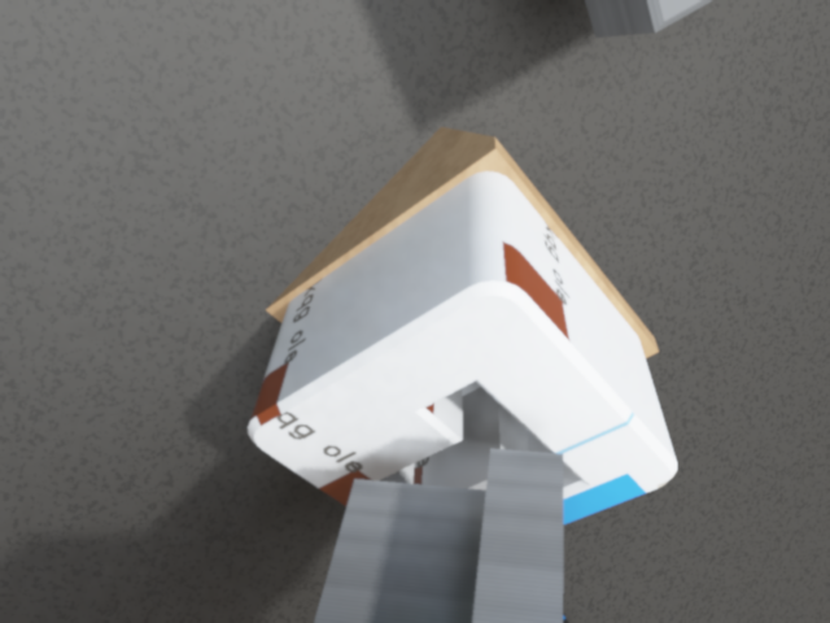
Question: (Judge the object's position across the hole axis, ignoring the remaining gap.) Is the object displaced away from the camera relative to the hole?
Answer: No

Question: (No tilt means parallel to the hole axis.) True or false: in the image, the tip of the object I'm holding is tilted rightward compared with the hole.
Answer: True

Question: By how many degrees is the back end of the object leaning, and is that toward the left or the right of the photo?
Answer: 6°, toward the left.

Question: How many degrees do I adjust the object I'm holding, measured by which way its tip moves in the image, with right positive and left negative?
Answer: -6°

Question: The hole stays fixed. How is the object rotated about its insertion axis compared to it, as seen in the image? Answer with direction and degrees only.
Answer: clockwise 35 degrees

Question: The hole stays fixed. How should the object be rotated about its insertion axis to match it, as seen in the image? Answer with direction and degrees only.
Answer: counterclockwise 35 degrees

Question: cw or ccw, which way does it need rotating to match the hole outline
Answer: ccw
